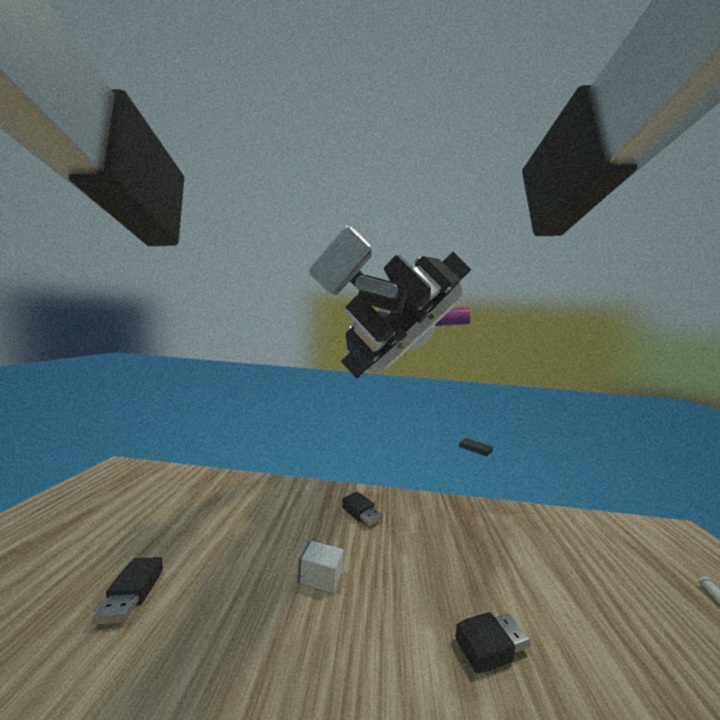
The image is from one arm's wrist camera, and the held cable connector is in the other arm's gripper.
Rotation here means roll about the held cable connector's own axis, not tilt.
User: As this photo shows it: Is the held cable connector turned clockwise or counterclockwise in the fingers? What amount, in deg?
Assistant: Counterclockwise, 29°
